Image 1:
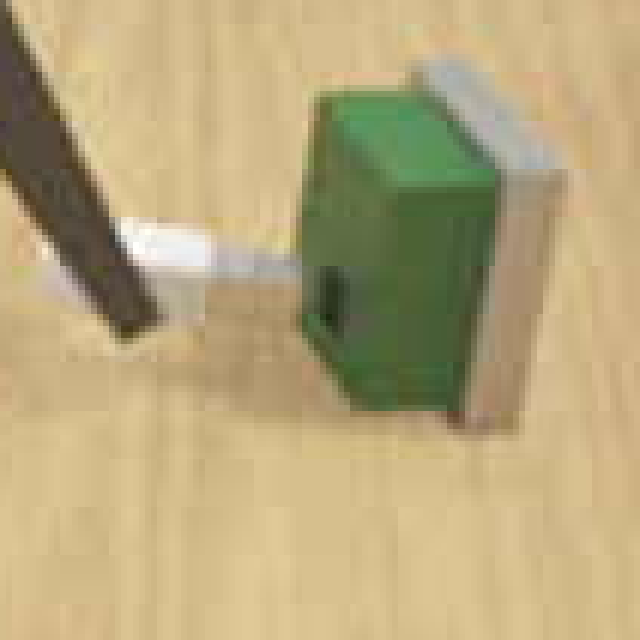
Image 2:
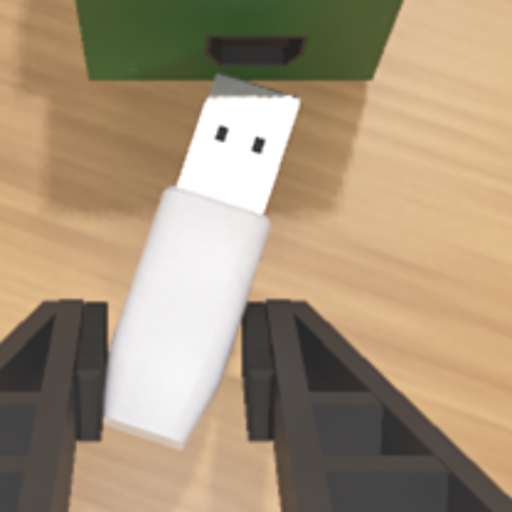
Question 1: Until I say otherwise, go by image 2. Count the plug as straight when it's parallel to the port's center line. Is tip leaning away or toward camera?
away
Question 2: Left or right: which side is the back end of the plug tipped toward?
Left
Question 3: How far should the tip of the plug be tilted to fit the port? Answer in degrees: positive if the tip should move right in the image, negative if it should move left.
-18°
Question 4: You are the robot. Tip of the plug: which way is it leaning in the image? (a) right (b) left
a
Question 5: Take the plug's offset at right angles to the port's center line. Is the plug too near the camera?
Yes
